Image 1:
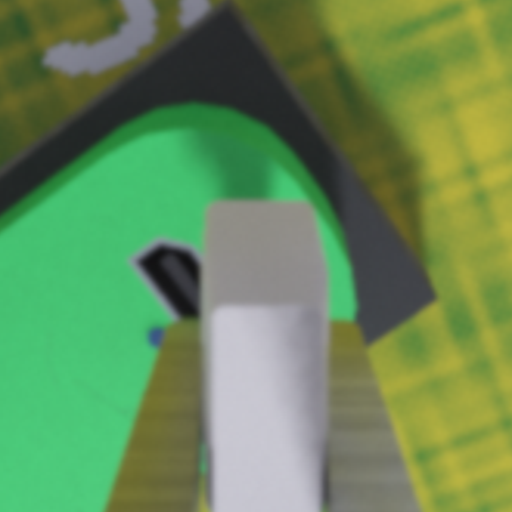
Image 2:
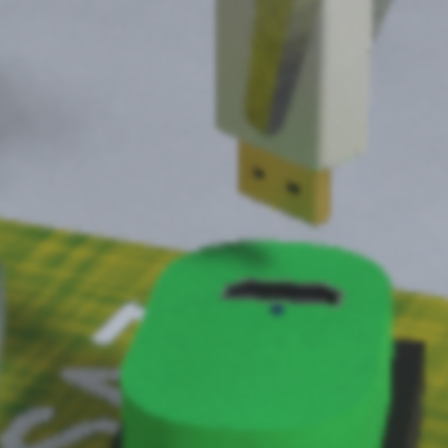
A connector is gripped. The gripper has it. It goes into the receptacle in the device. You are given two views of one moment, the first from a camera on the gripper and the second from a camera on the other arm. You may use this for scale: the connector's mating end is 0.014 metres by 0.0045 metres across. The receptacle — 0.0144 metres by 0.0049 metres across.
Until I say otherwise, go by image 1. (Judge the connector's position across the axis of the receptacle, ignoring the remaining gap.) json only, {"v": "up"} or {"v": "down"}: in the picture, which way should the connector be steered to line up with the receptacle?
{"v": "down"}

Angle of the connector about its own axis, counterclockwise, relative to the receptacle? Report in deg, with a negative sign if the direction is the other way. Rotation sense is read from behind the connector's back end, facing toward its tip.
-36

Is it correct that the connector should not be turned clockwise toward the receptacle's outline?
Yes

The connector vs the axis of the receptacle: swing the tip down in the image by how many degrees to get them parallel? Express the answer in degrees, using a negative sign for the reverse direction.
1

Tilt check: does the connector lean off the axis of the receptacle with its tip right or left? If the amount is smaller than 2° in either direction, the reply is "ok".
ok

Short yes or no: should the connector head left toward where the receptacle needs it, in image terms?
Yes

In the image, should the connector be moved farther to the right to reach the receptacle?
No
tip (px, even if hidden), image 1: (257, 284)
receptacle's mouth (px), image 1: (201, 306)
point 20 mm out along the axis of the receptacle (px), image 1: (192, 369)
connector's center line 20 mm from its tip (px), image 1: (262, 352)
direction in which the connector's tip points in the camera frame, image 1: [-0.01, -0.35, 0.94]
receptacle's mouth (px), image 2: (283, 291)
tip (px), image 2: (287, 206)
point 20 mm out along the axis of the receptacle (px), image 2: (282, 148)
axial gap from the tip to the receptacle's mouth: 8.8 mm
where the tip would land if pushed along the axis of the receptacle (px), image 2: (288, 266)
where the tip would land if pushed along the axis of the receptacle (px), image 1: (257, 261)
